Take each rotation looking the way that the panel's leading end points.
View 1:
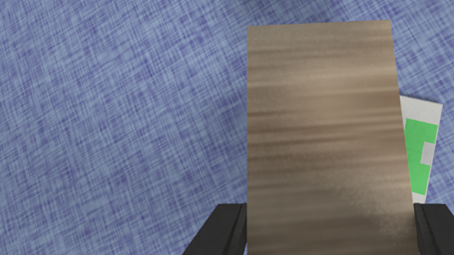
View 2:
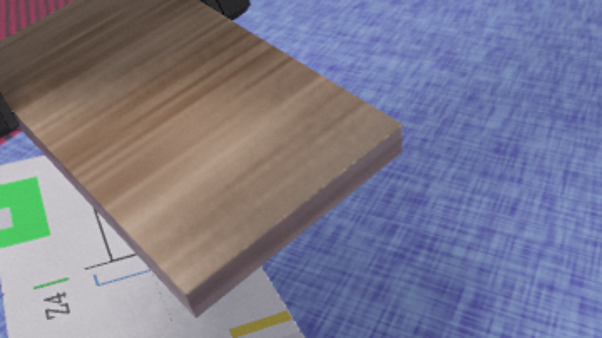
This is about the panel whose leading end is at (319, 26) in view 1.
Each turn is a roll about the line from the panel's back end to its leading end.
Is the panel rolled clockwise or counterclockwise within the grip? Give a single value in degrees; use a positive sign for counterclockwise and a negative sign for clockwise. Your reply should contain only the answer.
-3
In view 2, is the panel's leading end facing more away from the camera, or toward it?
Toward
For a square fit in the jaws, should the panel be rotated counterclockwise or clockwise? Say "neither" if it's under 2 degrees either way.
Counterclockwise
